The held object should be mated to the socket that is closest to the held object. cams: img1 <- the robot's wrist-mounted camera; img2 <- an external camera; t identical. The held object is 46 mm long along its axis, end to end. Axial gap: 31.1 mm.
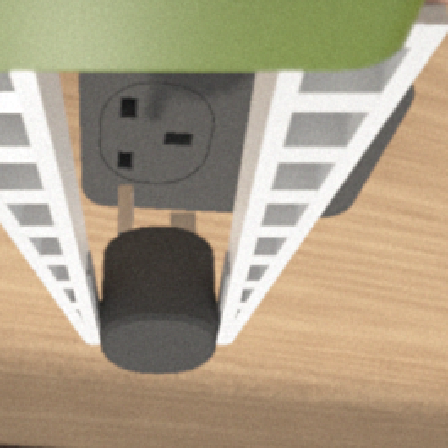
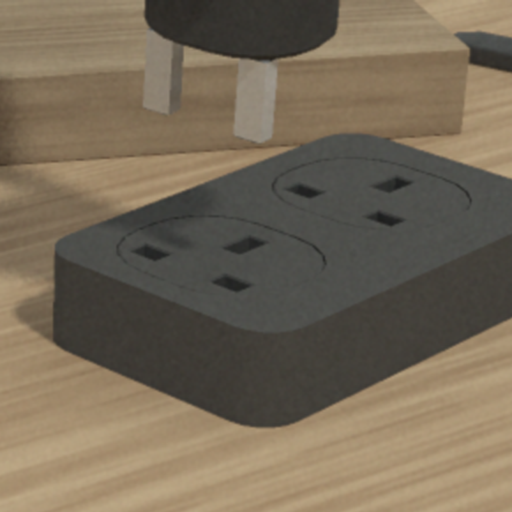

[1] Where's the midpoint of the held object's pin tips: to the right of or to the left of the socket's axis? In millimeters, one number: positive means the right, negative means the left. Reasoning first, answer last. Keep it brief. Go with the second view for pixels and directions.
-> Leading end at [234, 110], socket at [220, 254]
Gap along the axis ≈ 31.1 mm
Pushed straight in, it lands at [226, 255]
Its miss has a component of 5.7 px to the right
Scale that way ≈ 4.88 px/mm
Offset = 5.7 / 4.88 = 1.2 mm
Final answer: +1.2
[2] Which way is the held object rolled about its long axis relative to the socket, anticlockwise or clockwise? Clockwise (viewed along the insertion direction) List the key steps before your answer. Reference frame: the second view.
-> Across its leading end, its midline runs from [176, 93] to [293, 128]
Matched to the socket, that would run from [181, 91] to [288, 130]
So it's rolled about 6° anticlockwise
Final answer: Anticlockwise
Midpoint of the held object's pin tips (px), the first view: [158, 215]
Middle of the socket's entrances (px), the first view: [155, 137]
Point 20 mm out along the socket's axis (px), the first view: [156, 184]
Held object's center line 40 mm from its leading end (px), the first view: [158, 329]
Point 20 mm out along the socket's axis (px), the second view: [225, 162]
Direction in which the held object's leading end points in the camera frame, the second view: [-0.01, 0.86, 0.52]
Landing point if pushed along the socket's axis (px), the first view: [157, 140]
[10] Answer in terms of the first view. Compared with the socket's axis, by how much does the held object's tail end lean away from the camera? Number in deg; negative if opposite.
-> +2
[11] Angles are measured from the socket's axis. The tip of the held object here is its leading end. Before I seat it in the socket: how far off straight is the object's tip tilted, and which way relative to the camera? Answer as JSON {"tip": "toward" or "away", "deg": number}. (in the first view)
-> {"tip": "toward", "deg": 2}
